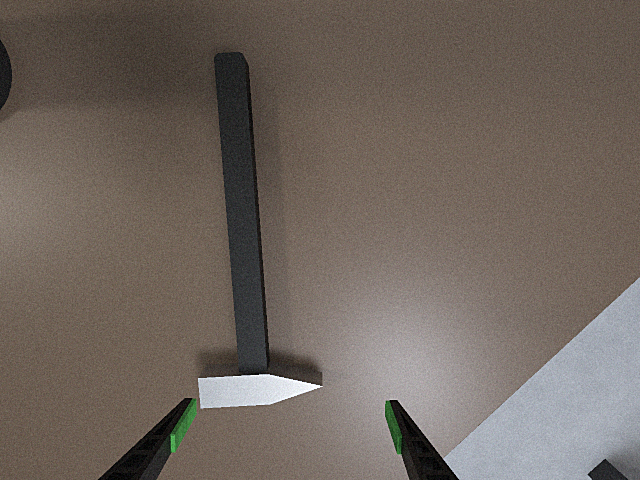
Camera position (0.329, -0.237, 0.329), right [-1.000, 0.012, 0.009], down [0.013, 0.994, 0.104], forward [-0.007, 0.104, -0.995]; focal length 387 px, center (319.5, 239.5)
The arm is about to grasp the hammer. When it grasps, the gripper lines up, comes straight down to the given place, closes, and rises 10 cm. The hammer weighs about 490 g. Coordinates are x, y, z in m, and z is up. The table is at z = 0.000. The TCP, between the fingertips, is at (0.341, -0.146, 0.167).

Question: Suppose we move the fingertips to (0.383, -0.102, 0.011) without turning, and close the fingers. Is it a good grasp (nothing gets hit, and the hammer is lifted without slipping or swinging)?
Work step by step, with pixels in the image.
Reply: Open fingertips: (206, 359) and (303, 360)
Their height above the table: 0.011 m
Way in: clear.
The fingers overlap it by 0.009 m from their tips.
Width at the pads: 0.023 m
Once gripped, the pads press on it head-on.
Weight: about 490 g
Center of mass: (250, 360), 0.001 m horizontally from the middle of where it's gripped
The pads can hold that.
Answer: Yes.

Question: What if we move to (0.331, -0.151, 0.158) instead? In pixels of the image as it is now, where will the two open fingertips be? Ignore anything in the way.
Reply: (225, 386) and (404, 388)

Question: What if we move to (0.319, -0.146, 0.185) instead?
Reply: (240, 429) and (449, 431)

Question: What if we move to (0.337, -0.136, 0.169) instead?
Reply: (206, 430) and (395, 431)
